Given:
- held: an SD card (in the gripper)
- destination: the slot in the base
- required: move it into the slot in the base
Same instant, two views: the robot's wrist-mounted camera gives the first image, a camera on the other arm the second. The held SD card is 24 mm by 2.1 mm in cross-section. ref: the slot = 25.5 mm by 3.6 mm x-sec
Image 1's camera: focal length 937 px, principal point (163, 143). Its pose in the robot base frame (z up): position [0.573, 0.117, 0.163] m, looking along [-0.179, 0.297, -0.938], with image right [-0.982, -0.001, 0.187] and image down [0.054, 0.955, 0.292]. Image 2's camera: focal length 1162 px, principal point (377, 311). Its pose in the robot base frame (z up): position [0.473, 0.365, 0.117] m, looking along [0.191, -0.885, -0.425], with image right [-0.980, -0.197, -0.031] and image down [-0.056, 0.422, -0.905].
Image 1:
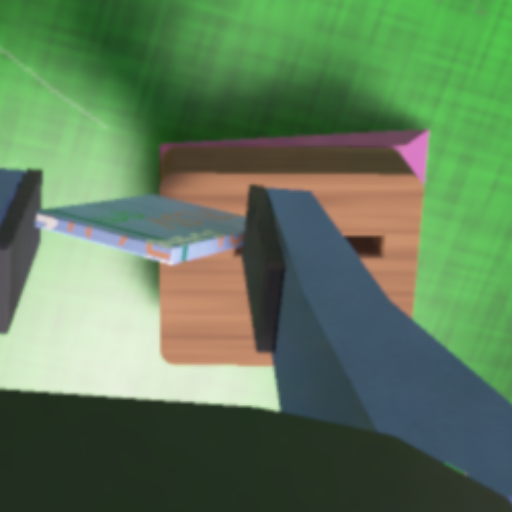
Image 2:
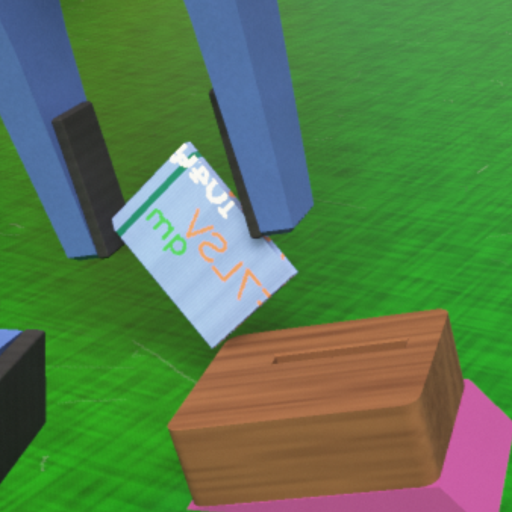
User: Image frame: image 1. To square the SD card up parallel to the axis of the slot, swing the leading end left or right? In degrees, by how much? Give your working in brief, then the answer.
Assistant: Leading end at (212, 214)
30 mm back along its center line: (106, 234)
If it were straight, that would be at (220, 297)
The difference has a component of 99.1 px left
At about 7.32 px/mm, that's 99.1 / 7.32 = 13.5 mm
Its rear end leans asin(13.5 / 30) = 27° that way, so its leading end points right
Answer: Left, 27°
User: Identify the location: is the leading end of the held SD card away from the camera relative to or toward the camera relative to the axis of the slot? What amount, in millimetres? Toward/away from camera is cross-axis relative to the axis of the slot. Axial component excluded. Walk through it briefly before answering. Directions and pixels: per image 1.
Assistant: Image 1: leading end at (212, 214), slot at (308, 245)
Image 2: leading end at (254, 311), slot at (337, 350)
Let g be the gap along the axis, d the offset away from image 1's camera, and s the offset to the right in image 1
s ≈ -14.7 mm
In image 1 it looks -9.4 mm out along the axis: 0.42 g + 0.9 d + 0.1 s = -9.4
In image 2 it looks 11.4 mm out along the axis: 0.92 g - 0.4 d - 0.05 s = 11.4
Solving: g = 6.5 mm, d = -11.8 mm
Answer: Toward, 11.8 mm
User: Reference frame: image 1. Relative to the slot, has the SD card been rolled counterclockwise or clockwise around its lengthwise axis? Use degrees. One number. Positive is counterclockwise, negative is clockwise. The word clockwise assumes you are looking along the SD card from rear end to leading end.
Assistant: -4
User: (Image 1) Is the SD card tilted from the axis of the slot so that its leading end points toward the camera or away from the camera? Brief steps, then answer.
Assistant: Leading end at (212, 214)
30 mm back along its center line: (106, 234)
If it were straight, that would be at (220, 297)
The difference has a component of 68.6 px toward the camera
At about 6.79 px/mm, that's 68.6 / 6.79 = 10.1 mm
Its rear end leans asin(10.1 / 30) = 20° that way, so its leading end points away from the camera
Answer: Away
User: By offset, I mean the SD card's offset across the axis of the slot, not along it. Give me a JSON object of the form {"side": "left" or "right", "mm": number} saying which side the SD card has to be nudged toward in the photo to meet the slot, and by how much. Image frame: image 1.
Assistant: {"side": "right", "mm": 14.7}
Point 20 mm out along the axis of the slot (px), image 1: (325, 297)
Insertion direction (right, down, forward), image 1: [0.02, -0.30, 0.95]
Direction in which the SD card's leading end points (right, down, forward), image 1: [0.53, -0.03, 0.85]
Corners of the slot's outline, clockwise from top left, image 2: (275, 354), (406, 338), (403, 347), (269, 363)
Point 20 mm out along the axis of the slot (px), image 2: (310, 250)
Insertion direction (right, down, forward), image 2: [0.23, 0.90, 0.38]
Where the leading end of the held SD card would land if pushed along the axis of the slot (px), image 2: (263, 342)
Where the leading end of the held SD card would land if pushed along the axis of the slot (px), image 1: (211, 200)
